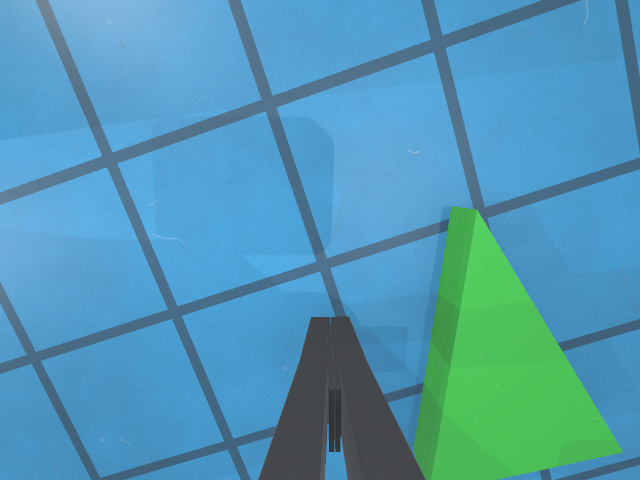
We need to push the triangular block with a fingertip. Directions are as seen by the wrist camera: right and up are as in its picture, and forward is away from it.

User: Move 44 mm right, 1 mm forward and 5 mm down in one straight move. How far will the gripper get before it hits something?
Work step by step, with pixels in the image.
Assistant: Path of the gripper's tip: [330, 338] to [469, 353]
Height above the table: 8 mm to 8 mm
After 28 mm, a finger hits the triangular block at [448, 384].
Answer: About 28 mm

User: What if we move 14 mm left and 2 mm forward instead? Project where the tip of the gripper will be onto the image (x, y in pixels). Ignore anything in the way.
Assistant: [285, 337]
